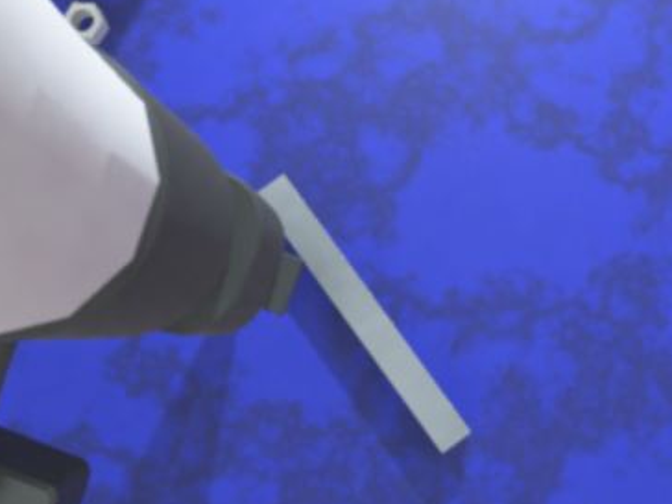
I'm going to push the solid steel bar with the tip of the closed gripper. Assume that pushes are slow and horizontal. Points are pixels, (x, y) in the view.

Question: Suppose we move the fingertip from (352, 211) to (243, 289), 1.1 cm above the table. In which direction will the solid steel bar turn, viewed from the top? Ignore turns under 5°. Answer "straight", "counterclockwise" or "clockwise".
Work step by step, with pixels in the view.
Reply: In the view, it goes mostly left.
The center of mass is at (363, 311).
The push's line passes above the center of mass.
Pushing left, above the center of mass, turns it counterclockwise.
Answer: counterclockwise
